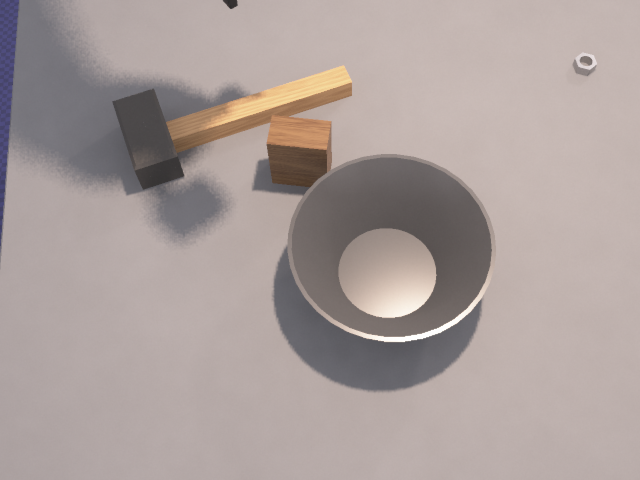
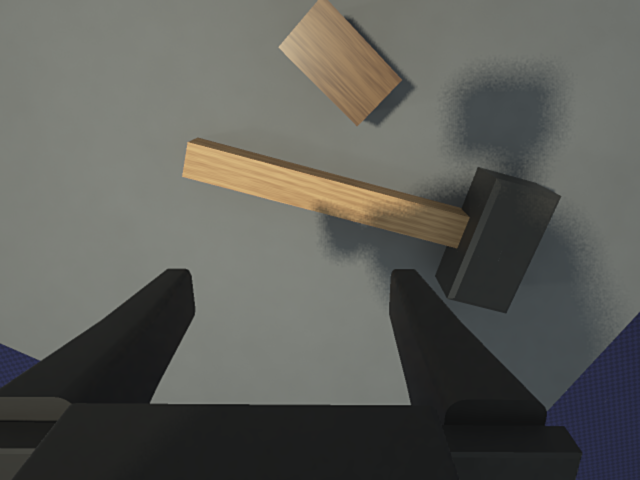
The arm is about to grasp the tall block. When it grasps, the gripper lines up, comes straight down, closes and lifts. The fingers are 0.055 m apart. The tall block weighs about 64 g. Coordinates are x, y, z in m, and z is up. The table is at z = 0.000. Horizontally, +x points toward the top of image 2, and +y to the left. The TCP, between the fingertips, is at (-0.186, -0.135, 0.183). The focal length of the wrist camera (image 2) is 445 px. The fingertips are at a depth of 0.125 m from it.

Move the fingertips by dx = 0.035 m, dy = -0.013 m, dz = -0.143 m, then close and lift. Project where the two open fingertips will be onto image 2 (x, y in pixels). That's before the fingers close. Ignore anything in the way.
(283, 118) and (383, 118)

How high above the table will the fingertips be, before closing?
0.040 m

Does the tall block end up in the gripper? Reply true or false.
false

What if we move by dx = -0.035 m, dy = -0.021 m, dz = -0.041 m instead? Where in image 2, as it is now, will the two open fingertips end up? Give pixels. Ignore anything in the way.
(285, 324) and (425, 324)

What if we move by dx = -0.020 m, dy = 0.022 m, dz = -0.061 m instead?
(187, 268) and (316, 268)

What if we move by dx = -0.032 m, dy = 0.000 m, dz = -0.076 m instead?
(246, 280) and (364, 280)

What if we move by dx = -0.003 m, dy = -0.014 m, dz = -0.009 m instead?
(247, 286) and (430, 286)
